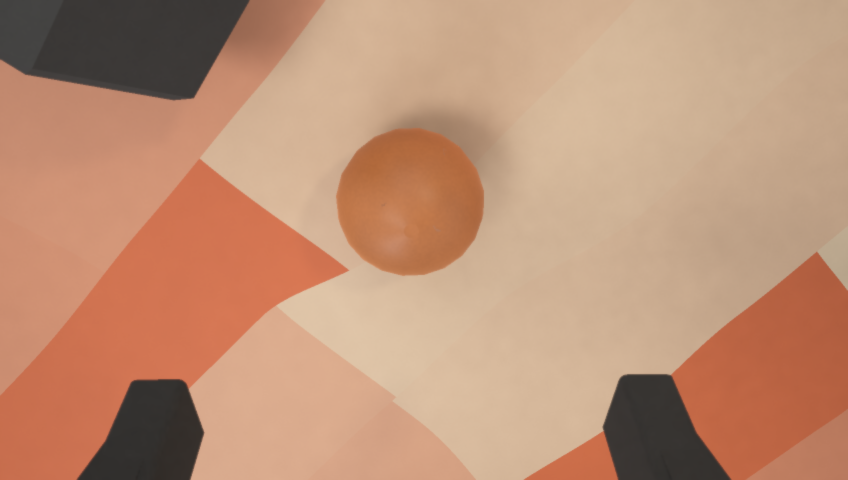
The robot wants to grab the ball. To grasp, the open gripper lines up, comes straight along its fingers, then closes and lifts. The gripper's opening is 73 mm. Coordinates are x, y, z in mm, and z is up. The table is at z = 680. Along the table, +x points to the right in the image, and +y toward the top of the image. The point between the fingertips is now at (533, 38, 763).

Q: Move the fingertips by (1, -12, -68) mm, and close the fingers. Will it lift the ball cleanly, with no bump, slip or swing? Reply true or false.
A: false

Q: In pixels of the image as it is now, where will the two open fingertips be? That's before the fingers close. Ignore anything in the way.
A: (282, 284) and (535, 282)

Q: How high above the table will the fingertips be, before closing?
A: 15 mm

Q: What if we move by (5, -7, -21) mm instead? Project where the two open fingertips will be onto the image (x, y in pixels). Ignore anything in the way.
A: (257, 368) and (599, 364)

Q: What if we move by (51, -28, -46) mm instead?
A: (461, 374) and (731, 371)

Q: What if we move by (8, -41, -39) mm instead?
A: (297, 433) and (573, 429)

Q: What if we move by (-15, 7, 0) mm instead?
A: (102, 377) and (529, 373)
